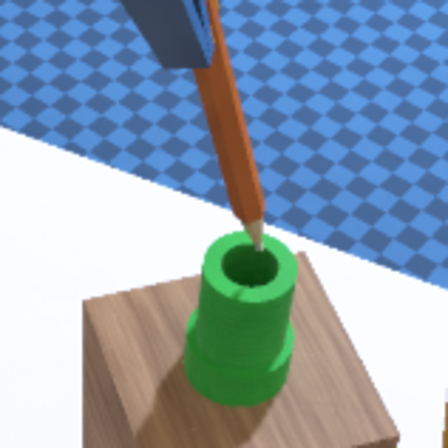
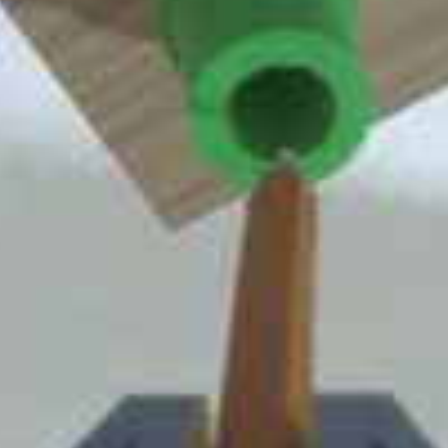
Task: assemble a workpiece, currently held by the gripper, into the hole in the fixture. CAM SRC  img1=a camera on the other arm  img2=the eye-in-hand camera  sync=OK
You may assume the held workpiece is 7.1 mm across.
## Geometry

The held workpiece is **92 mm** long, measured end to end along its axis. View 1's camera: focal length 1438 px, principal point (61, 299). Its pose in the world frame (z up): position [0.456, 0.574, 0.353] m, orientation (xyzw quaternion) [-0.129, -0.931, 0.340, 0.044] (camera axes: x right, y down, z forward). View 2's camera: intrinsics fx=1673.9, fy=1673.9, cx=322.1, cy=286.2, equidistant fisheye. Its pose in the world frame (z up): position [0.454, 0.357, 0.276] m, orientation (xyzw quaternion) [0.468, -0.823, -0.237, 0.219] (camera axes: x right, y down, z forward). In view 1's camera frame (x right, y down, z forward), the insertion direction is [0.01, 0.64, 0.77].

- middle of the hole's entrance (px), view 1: (249, 265)
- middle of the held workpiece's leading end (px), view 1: (260, 250)
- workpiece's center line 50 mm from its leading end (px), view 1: (219, 93)
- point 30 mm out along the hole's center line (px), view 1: (264, 165)
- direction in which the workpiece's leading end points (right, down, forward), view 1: [0.26, 0.55, 0.79]
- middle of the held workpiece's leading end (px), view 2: (286, 152)
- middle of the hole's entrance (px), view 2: (281, 113)
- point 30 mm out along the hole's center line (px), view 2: (318, 274)
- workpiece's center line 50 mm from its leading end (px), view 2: (269, 355)
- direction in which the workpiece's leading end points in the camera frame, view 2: [0.01, -0.40, 0.92]
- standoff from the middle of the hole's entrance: 5 mm
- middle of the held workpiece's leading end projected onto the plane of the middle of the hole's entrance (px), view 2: (280, 126)
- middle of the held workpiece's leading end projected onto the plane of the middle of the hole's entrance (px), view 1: (257, 266)
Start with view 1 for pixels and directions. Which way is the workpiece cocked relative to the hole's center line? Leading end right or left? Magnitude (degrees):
right, 13.6 degrees
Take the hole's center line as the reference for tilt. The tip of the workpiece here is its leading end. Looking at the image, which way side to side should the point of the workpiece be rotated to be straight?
Left
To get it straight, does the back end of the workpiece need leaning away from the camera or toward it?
Away from the camera
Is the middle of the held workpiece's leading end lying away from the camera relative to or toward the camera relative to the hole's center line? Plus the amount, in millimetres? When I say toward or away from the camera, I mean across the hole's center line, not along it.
0 mm
